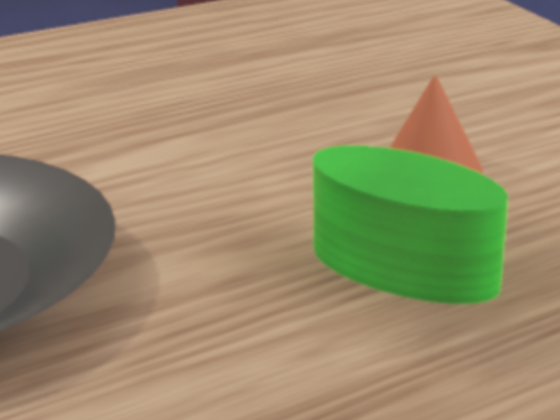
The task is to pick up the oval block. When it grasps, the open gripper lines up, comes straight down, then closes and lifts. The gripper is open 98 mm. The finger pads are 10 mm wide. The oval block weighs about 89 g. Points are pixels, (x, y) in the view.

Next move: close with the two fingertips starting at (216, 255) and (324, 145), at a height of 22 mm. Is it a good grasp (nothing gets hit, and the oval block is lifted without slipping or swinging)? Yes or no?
No
